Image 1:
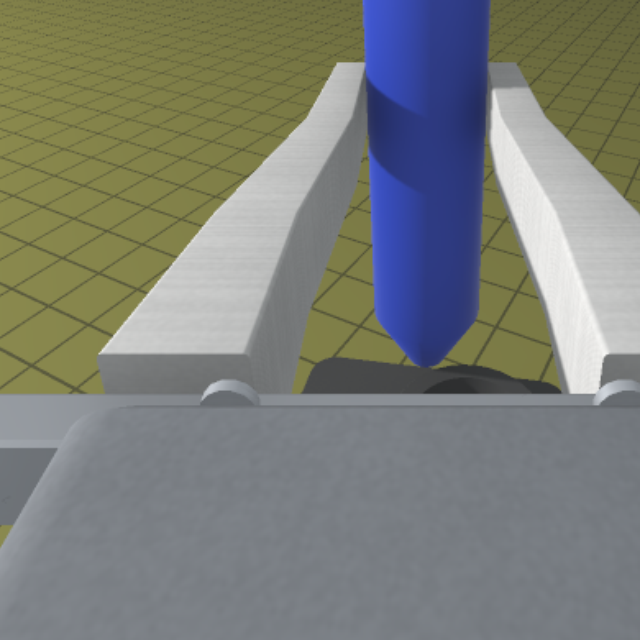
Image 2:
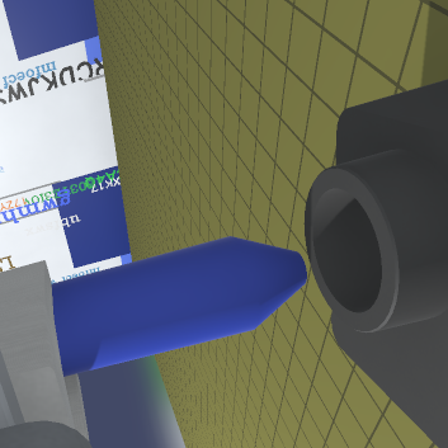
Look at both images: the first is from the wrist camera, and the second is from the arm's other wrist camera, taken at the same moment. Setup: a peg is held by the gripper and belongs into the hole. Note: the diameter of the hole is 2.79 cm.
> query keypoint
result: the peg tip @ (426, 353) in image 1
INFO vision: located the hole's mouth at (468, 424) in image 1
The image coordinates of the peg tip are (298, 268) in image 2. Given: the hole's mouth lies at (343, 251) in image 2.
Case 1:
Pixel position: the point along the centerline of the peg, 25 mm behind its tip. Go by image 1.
(426, 274)

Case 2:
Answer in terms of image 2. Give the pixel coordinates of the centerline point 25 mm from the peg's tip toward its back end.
(204, 292)

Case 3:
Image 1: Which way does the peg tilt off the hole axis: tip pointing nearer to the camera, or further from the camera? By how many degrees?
0°

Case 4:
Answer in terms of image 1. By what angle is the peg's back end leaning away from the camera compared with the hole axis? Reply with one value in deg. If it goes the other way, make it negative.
0

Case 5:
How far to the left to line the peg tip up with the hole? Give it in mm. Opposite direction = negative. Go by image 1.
-10.4

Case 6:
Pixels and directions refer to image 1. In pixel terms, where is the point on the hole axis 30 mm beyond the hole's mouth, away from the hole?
(472, 320)

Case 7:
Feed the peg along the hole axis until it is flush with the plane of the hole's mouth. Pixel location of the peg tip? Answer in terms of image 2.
(302, 267)

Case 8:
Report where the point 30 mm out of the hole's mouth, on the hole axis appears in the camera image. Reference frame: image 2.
(207, 286)

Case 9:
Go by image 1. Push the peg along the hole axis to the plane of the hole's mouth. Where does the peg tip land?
(426, 356)

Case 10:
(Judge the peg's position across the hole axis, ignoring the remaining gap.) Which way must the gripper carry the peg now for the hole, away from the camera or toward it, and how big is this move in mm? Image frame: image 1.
Toward the camera, 20.4 mm.

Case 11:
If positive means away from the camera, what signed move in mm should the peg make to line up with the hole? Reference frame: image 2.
-22.8 mm

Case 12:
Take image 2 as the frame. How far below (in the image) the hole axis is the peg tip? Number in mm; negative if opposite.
1.2

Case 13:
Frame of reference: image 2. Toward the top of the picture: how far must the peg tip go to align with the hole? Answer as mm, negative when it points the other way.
1.2
